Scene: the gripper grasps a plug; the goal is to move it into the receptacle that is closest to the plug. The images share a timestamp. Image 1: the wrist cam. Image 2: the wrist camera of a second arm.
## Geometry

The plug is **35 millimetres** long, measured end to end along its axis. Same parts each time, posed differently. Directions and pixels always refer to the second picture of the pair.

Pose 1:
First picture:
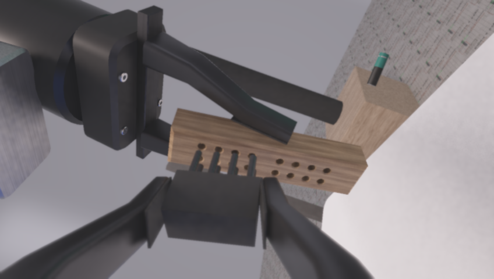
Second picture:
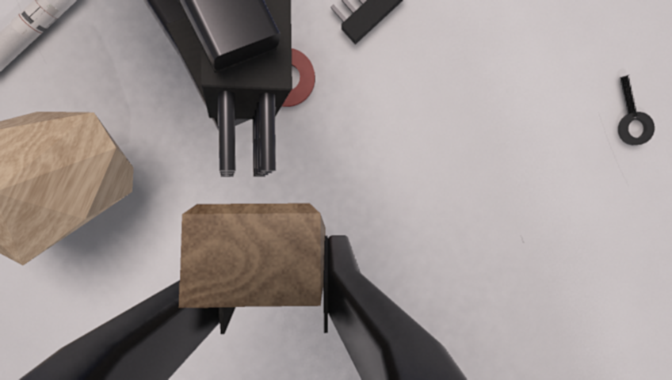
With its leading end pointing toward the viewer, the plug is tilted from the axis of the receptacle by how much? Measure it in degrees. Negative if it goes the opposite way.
-5
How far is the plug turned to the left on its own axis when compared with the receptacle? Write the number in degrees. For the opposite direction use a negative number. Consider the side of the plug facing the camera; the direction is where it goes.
-13
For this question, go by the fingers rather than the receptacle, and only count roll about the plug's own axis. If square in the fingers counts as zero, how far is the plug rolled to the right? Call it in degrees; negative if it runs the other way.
0
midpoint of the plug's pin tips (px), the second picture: [245, 174]
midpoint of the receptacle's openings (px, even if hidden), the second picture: [272, 212]
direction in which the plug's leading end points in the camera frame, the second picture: [0.02, 1.00, -0.02]

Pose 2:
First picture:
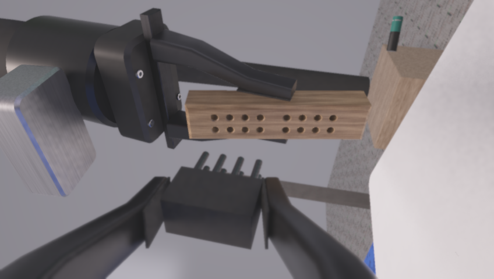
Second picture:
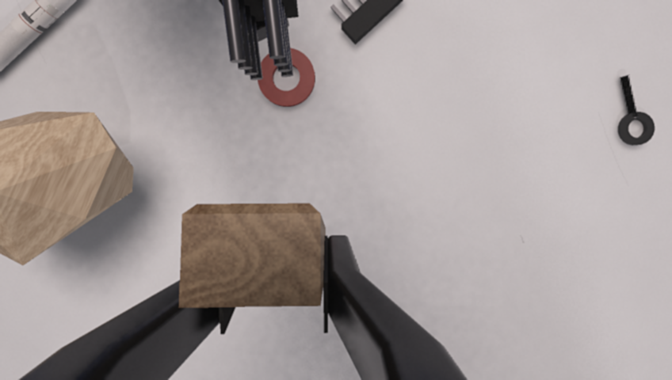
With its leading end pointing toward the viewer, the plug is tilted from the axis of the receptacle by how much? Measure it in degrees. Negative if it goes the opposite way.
-12
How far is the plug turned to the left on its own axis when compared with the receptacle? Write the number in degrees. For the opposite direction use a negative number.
0
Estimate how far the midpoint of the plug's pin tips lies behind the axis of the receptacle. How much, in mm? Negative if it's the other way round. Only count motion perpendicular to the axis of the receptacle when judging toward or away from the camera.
-1.1
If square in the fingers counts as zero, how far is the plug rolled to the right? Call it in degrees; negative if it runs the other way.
-1
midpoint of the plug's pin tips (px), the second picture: [265, 69]
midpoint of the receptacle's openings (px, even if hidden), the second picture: [272, 212]
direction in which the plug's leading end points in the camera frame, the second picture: [0.10, 0.99, 0.11]

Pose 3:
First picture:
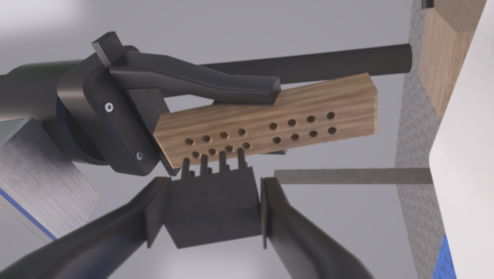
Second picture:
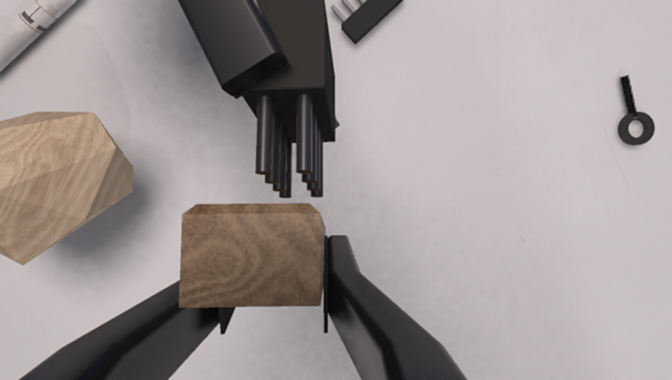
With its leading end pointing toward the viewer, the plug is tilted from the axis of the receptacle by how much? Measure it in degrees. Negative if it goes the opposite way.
6
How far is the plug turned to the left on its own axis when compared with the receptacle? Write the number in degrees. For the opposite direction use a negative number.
4
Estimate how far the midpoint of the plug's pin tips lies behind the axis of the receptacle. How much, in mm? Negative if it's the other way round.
-2.6
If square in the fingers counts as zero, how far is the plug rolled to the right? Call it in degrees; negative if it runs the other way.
10
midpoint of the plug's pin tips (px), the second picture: [293, 186]
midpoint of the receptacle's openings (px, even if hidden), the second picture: [272, 212]
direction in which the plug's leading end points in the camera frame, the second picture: [0.01, 0.98, -0.21]

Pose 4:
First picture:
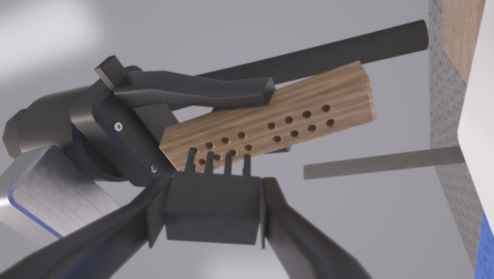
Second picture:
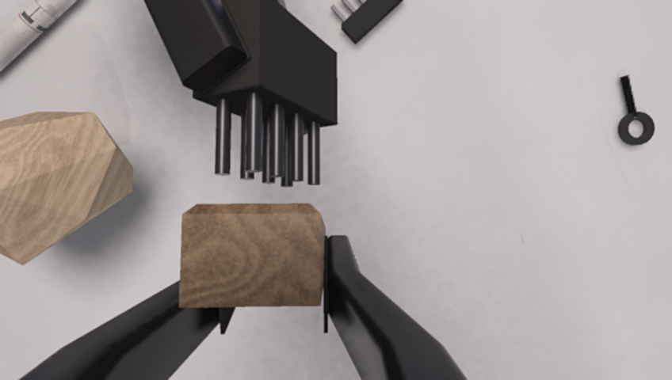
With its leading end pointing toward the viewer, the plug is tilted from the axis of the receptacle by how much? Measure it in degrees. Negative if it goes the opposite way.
0
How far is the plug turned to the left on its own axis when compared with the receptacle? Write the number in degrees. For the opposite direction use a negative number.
28
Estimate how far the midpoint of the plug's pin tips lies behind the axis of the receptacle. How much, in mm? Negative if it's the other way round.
0.0
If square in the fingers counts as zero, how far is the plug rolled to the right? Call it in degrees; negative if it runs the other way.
-5
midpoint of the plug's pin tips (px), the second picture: [272, 179]
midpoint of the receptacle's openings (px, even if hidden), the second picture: [272, 212]
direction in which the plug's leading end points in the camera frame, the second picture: [0.01, 0.99, -0.11]

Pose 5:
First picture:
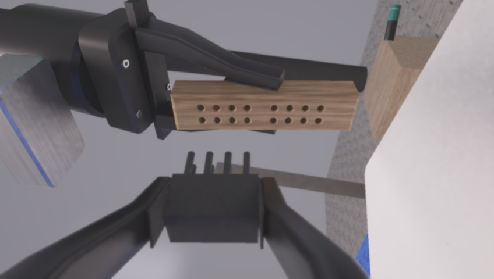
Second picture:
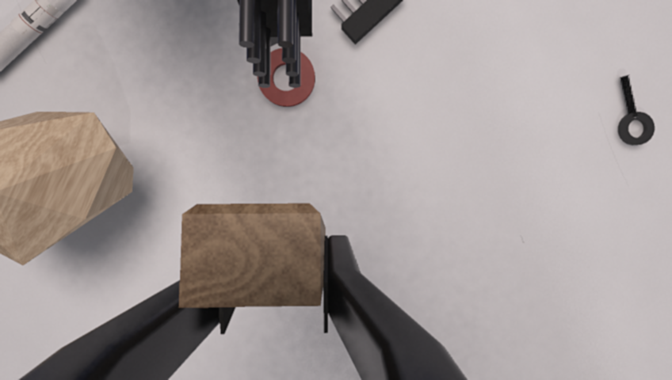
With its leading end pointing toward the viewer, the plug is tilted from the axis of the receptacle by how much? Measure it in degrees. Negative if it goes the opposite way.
0
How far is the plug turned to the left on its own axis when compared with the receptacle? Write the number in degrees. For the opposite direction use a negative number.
0
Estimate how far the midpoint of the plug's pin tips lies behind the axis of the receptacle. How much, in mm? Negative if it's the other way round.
0.0
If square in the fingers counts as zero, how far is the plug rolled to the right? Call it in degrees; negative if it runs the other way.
0
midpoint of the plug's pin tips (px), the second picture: [273, 67]
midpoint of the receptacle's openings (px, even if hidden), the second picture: [272, 212]
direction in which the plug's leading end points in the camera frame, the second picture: [0.01, 0.99, -0.11]
